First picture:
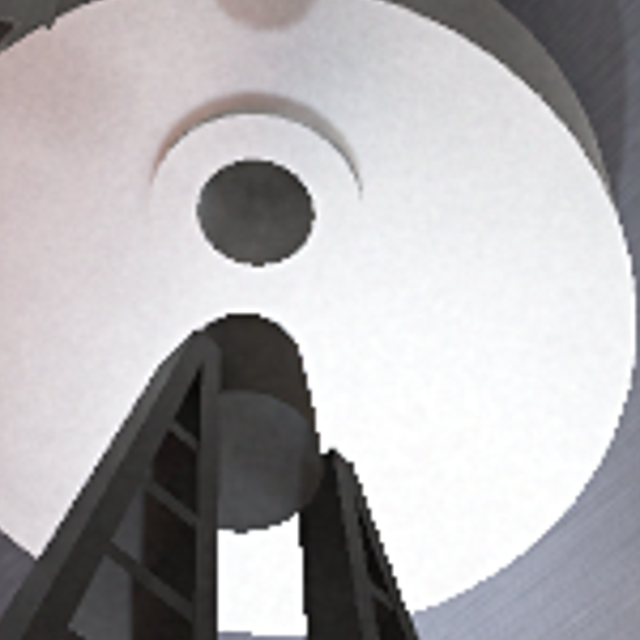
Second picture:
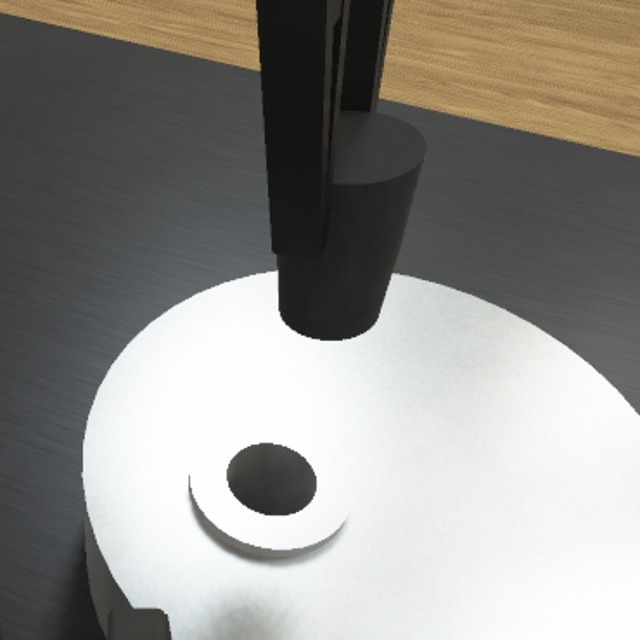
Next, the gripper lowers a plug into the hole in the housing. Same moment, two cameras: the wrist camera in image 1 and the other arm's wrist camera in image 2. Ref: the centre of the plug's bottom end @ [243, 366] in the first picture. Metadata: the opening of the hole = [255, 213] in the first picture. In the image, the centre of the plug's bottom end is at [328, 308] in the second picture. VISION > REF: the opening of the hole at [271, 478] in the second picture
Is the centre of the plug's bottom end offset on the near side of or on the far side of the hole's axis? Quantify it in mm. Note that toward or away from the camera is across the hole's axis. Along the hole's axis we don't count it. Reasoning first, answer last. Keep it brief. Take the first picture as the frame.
The first picture: leading end at [243, 366], hole at [255, 213]
The second picture: leading end at [328, 308], hole at [271, 478]
Let g be the gap along the axis, d the offset away from the first picture's camera, and s the offset to the right in the first picture
s ≈ 2.7 mm
In the first picture it looks 16.9 mm out along the axis: 0.43 g + 0.9 d - 0.01 s = 16.9
In the second picture it looks 24.0 mm out along the axis: 0.61 g + 0.36 d + 0.71 s = 24.0
Solving: g = 35.0 mm, d = 2.1 mm
So: 2.1 mm to the far side

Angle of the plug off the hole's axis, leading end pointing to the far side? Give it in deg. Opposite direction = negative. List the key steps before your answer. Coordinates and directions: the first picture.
Leading end at [243, 366]
20 mm back along its center line: [240, 452]
If it were straight, that would be at [221, 467]
The difference has a component of 18.3 px to the near side
At about 8.21 px/mm, that's 18.3 / 8.21 = 2.2 mm
Its back end leans asin(2.2 / 20) = 6° that way, so its leading end points to the far side
So: 6

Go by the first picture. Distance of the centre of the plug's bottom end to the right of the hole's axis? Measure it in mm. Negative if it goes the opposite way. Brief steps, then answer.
Leading end at [243, 366], hole at [255, 213]
Gap along the axis ≈ 35.1 mm
Pushed straight in, it lands at [272, 231]
Its miss has a component of 20.6 px right
Scale that way ≈ 7.66 px/mm
Offset = 20.6 / 7.66 = 2.7 mm
So: 2.7

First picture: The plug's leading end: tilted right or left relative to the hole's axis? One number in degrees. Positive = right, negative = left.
-4

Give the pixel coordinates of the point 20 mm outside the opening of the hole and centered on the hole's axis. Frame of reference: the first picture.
[238, 283]

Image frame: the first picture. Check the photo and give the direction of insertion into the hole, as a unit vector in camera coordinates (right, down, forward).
[0.08, -0.32, 0.94]

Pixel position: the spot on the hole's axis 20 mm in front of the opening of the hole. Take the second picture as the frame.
[295, 399]

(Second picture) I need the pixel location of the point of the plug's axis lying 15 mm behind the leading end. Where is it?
[342, 206]

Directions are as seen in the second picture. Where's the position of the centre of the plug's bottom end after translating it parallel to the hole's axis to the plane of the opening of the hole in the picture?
[279, 464]
